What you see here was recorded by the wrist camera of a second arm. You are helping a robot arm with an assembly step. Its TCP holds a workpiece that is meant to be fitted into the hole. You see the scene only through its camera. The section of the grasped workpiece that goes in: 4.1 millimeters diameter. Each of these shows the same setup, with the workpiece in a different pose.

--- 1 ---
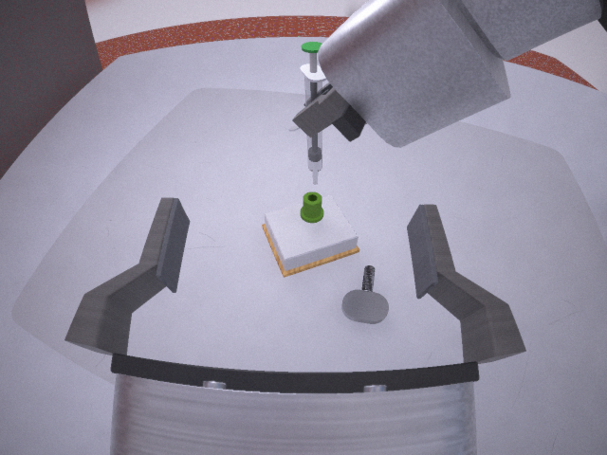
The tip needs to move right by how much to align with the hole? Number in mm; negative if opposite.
-1.6

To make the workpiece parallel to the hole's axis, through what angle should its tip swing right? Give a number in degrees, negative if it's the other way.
-2

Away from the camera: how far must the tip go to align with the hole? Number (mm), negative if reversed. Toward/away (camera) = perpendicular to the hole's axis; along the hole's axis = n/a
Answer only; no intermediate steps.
-4.5

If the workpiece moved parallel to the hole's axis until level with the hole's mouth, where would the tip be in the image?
x=314, y=193

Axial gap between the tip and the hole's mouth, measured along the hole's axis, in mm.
10.3 mm

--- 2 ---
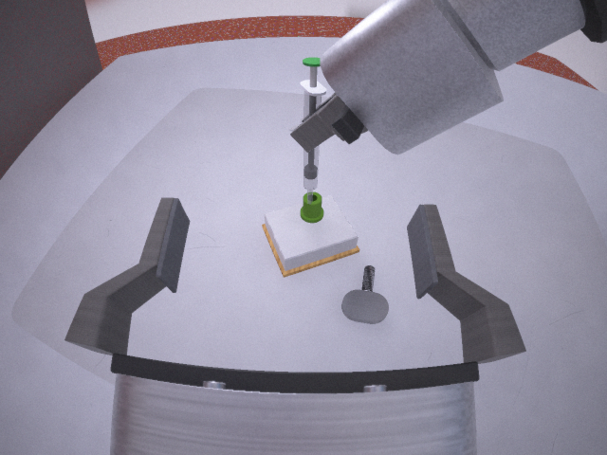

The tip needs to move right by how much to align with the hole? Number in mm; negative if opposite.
1.8

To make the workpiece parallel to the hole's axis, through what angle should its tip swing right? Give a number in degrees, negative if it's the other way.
0

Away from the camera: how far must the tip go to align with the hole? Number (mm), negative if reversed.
5.1

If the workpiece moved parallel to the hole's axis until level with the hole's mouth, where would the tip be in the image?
x=309, y=202

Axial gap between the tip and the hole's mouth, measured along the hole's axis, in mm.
0.1 mm

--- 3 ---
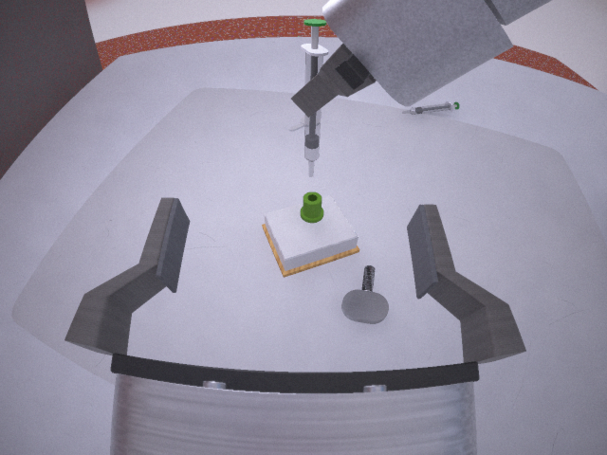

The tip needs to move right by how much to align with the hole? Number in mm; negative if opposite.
1.5

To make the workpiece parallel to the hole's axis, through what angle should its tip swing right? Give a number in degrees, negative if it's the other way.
0

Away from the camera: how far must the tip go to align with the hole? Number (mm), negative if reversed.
-0.1

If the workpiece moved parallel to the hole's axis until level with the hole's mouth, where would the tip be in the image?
x=310, y=197

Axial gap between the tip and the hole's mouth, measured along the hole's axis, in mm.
20.5 mm

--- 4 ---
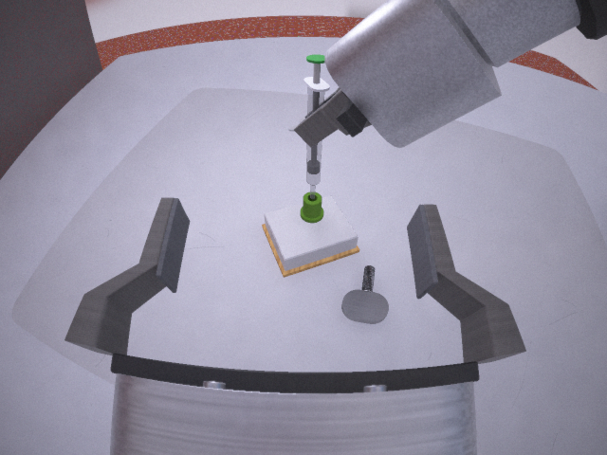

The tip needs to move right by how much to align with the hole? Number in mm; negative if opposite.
0.0

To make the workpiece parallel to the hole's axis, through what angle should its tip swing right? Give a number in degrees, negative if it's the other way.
0

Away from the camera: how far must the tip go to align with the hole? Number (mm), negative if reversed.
0.0

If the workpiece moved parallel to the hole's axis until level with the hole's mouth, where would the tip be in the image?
x=312, y=197

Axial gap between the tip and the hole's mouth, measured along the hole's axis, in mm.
0.2 mm

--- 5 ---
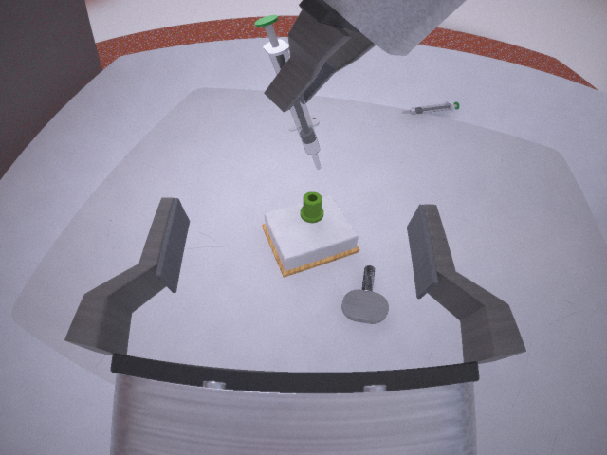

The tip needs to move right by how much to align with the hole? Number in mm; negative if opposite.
-3.5

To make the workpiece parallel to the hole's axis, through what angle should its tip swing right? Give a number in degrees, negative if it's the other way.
-16

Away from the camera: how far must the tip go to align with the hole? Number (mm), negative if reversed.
1.0

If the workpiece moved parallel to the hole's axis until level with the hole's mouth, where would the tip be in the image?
x=317, y=199

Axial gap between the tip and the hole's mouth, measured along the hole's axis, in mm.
28.5 mm

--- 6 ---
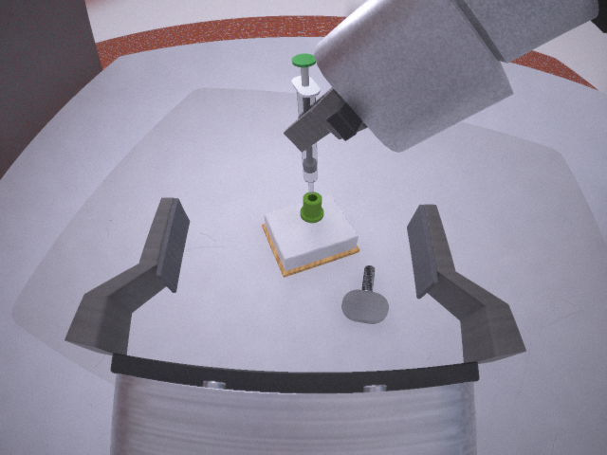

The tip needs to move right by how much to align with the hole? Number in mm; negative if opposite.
0.9

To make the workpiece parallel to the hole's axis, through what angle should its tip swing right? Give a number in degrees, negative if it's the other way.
-3

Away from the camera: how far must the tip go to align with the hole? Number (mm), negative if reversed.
2.6

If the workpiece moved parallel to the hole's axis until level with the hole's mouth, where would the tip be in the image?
x=311, y=200

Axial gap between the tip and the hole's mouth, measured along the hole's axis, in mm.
7.6 mm

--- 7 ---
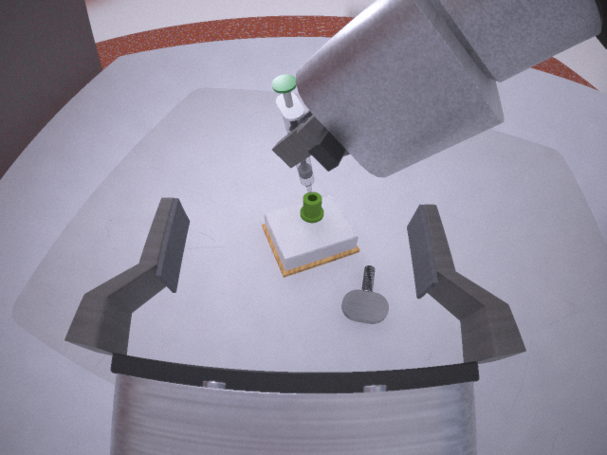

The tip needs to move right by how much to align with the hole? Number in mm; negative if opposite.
1.8

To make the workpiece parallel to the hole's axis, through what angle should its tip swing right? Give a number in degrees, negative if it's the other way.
-7

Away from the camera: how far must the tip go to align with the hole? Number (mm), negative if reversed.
-0.5

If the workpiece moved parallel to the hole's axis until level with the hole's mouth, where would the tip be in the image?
x=309, y=197

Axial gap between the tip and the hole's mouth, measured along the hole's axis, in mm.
5.1 mm

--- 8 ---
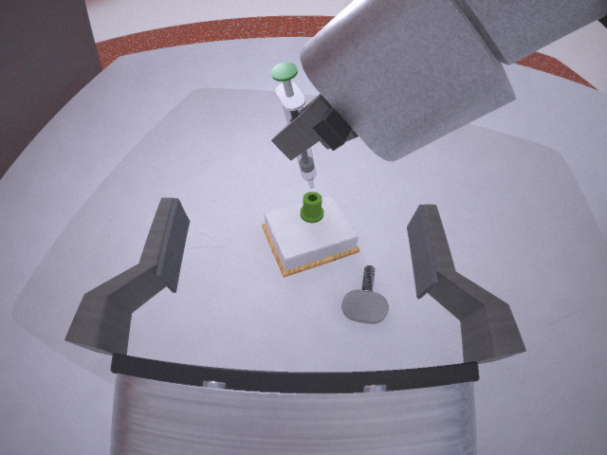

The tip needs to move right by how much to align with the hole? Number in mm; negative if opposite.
0.6

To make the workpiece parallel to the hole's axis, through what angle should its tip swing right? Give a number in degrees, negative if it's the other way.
-7

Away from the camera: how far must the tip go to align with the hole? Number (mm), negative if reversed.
1.7

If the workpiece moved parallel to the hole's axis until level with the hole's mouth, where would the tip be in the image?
x=311, y=199

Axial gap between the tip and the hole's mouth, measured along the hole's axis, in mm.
12.1 mm
